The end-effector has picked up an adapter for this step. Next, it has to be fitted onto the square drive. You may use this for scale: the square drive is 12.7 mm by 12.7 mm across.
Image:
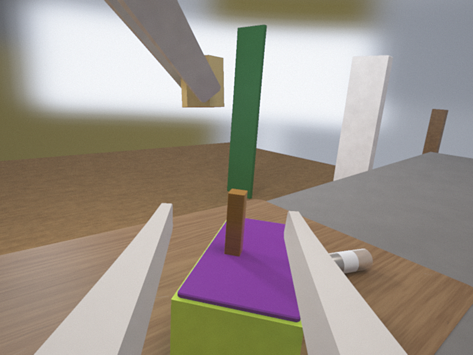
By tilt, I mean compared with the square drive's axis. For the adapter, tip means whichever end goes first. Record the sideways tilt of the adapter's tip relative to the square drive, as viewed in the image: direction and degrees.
Right, 5°

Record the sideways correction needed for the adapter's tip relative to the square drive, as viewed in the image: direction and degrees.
Left, 5°

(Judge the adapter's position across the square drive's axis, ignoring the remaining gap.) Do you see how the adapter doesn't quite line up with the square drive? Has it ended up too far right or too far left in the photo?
It's ended up too far left.

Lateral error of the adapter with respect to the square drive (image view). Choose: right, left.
Left

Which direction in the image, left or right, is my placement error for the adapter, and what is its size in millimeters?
Left, 29.5 mm

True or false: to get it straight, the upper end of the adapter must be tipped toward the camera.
True

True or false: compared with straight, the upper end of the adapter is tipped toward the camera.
False
